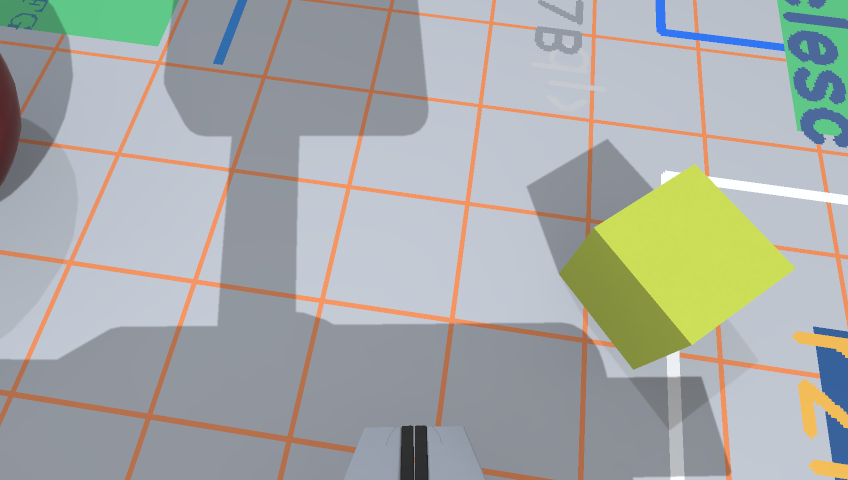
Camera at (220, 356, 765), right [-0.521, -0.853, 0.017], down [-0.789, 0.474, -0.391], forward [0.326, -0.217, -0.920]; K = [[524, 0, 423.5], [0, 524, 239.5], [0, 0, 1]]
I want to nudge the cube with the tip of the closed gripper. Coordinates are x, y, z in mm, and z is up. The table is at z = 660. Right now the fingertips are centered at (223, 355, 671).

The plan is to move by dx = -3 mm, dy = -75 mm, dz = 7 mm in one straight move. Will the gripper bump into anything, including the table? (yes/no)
yes

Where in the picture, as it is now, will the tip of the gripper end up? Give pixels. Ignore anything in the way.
(773, 226)

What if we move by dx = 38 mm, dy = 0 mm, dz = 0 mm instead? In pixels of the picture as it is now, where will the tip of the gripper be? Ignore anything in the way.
(311, 259)
